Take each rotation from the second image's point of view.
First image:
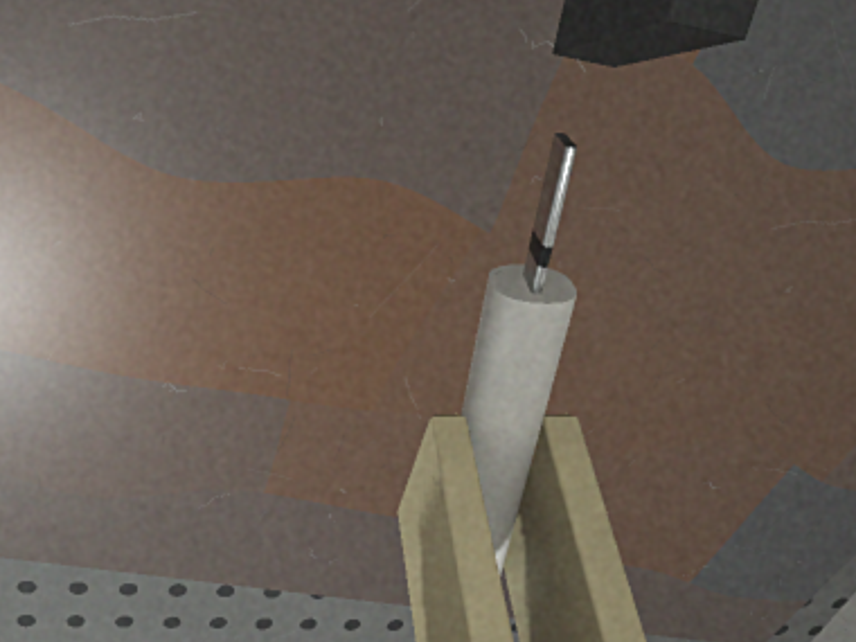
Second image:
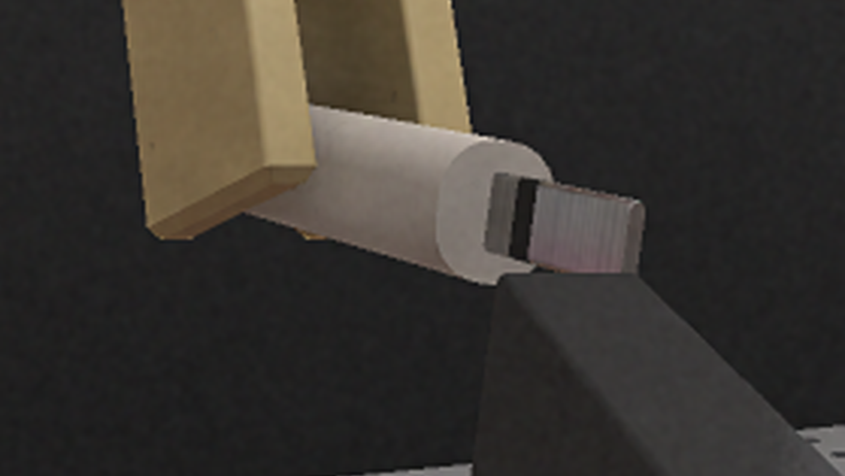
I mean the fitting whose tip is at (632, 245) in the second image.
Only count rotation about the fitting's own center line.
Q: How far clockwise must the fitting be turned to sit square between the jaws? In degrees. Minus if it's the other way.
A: -6
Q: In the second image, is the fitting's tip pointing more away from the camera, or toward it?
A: Toward
